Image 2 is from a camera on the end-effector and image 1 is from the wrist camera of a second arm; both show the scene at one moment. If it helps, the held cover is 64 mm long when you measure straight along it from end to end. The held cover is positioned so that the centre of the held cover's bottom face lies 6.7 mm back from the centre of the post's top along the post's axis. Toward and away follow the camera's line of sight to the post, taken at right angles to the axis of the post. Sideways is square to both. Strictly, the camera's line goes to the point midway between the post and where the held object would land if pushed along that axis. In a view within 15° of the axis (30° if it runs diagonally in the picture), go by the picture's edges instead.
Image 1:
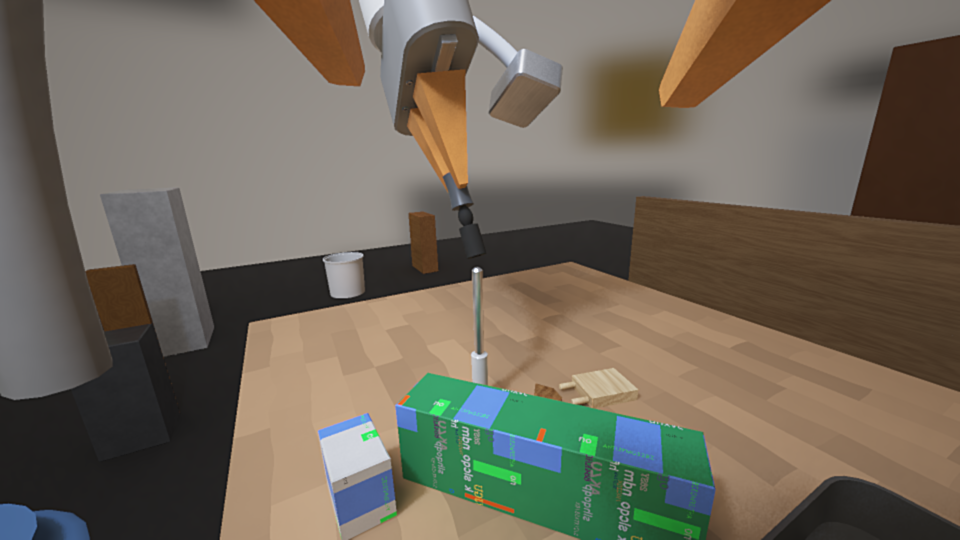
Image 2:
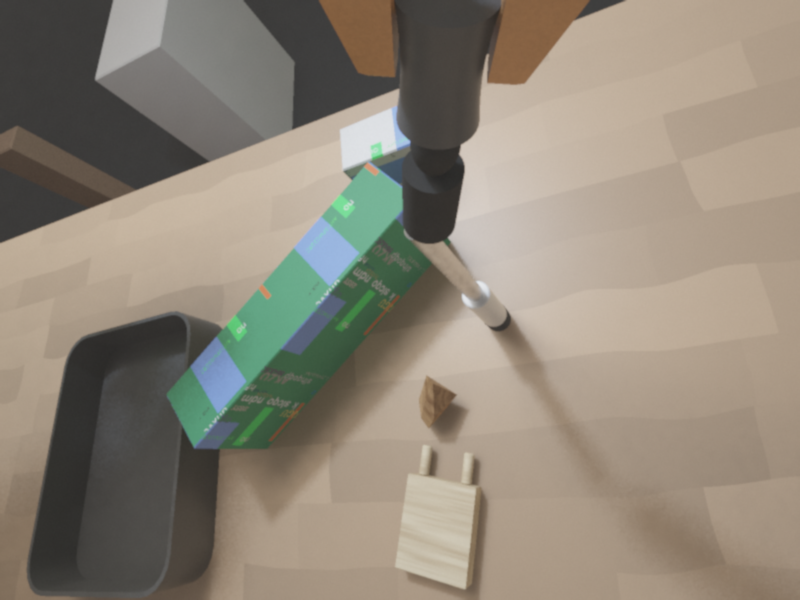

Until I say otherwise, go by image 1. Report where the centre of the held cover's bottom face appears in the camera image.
(476, 256)

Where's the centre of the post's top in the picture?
(476, 268)

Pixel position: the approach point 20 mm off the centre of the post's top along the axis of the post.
(476, 240)

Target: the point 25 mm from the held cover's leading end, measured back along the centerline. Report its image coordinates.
(467, 223)

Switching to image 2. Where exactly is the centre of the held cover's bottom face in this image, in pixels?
(429, 221)

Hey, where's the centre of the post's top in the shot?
(413, 225)

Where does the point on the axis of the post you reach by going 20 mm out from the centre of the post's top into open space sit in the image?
(383, 193)

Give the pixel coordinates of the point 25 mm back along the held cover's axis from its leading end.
(434, 161)

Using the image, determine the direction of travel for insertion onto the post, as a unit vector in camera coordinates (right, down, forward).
[0.40, 0.30, 0.86]

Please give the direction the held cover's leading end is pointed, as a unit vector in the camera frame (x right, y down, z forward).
[0.00, 0.42, 0.91]

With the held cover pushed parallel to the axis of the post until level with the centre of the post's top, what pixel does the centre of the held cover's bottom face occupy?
(437, 231)

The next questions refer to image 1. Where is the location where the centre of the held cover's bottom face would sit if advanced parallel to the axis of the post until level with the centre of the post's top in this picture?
(477, 264)

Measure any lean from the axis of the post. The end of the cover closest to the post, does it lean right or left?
It leans right.

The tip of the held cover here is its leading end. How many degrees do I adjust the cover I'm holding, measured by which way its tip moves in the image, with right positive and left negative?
-14.2°

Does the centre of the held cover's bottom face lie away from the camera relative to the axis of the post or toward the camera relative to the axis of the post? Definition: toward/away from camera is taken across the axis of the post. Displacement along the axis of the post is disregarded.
away

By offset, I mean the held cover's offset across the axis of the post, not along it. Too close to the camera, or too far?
Too far.

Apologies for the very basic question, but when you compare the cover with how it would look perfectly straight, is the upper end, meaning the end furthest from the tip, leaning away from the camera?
Yes

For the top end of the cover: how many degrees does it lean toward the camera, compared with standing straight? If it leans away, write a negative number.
-19.9°
